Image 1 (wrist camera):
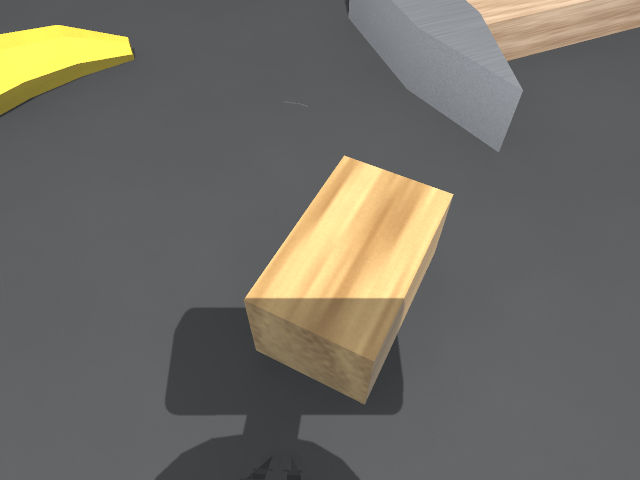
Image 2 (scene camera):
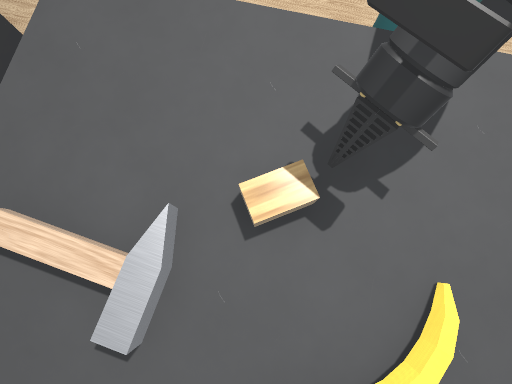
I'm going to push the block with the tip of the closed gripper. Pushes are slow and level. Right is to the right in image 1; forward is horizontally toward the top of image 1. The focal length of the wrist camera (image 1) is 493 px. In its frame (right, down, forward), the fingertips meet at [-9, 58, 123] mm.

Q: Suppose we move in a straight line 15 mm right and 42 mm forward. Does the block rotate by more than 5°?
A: No.
